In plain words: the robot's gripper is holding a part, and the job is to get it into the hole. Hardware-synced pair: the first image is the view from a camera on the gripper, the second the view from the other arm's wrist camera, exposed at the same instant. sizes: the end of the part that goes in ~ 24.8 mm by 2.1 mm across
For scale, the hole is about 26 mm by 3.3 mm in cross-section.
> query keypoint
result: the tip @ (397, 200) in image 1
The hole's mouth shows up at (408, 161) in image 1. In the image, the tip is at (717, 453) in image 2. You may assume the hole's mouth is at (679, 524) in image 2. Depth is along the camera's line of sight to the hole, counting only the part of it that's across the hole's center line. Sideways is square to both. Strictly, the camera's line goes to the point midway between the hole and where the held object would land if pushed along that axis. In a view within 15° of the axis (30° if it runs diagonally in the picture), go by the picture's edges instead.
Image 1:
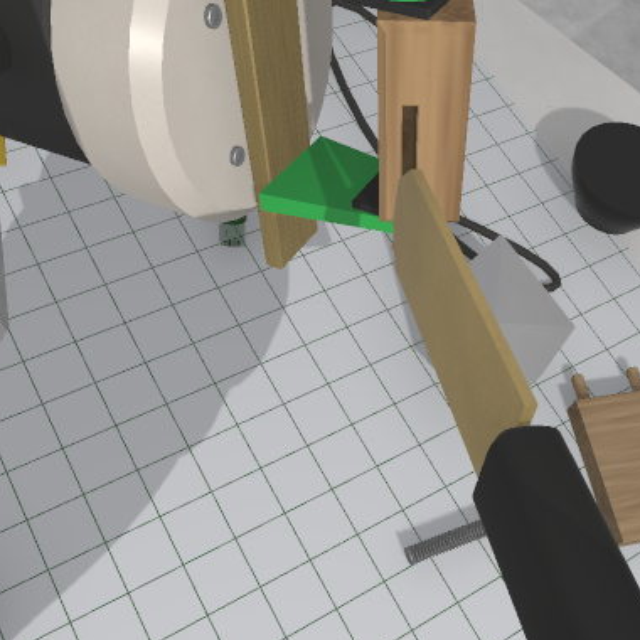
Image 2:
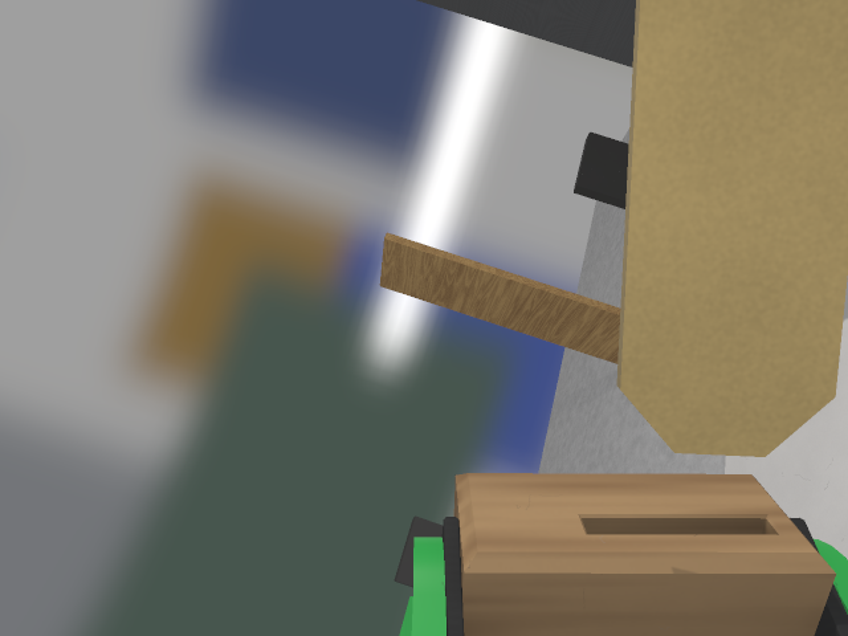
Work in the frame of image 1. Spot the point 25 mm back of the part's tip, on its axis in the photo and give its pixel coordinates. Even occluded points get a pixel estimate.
(429, 273)
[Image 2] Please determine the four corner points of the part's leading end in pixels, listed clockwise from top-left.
(671, 450), (761, 454), (765, 457), (674, 453)
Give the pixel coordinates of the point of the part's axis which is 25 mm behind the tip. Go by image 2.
(732, 252)
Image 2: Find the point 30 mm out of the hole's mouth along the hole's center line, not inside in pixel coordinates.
(723, 322)
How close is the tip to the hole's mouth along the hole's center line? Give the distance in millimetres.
13.2 mm
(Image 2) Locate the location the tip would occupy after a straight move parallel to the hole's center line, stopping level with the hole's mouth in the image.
(698, 536)
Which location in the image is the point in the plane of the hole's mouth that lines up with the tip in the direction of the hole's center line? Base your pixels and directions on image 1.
(398, 167)
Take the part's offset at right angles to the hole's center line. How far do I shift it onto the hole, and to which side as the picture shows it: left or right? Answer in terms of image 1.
2.4 mm to the right
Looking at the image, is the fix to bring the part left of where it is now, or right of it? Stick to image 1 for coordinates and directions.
The fix is to bring it right.
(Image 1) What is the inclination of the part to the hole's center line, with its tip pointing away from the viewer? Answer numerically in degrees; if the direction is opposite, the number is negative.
0
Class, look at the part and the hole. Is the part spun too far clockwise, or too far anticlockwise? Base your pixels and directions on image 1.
clockwise
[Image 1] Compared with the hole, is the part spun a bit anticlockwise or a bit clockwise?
clockwise
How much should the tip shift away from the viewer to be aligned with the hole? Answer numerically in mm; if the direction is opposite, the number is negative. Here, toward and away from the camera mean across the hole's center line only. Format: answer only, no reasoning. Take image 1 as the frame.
-1.5
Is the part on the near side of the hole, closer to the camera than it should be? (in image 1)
No
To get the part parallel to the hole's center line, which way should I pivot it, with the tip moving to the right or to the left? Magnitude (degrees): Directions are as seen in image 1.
15° right
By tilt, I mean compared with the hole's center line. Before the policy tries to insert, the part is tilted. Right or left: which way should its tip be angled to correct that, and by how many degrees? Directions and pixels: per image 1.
Right, 15 degrees
